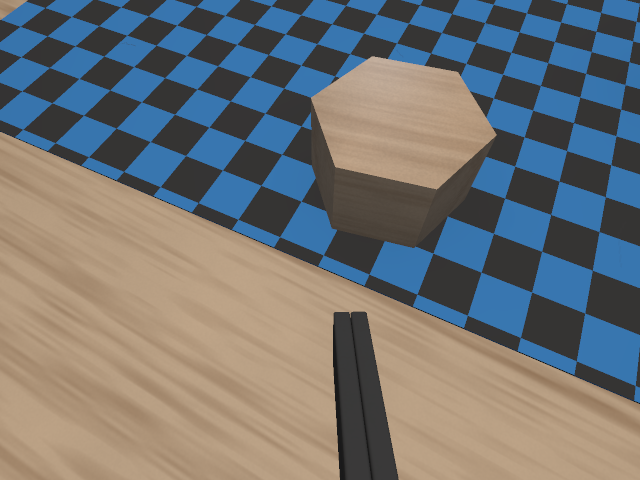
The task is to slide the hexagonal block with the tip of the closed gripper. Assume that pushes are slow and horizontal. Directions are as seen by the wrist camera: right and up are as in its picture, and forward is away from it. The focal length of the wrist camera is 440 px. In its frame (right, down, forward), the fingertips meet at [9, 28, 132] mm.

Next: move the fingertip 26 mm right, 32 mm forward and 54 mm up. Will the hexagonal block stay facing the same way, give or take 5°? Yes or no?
No

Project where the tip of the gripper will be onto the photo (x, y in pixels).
[414, 170]

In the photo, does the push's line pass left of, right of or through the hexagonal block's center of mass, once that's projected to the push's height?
Right of it
